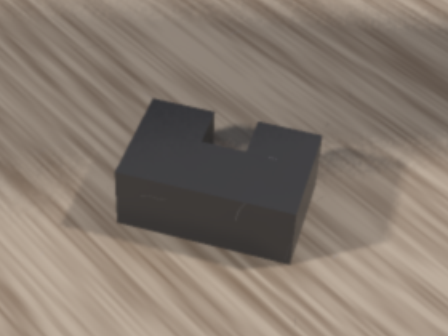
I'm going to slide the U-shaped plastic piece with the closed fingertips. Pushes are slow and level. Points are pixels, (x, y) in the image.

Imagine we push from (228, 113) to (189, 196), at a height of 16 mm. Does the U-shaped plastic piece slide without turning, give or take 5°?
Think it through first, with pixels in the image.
In the image, it goes mostly down.
The center of mass is at (218, 181).
The push's line passes left of the center of mass.
Pushing down, left of the center of mass, turns it counterclockwise.
Answer: No
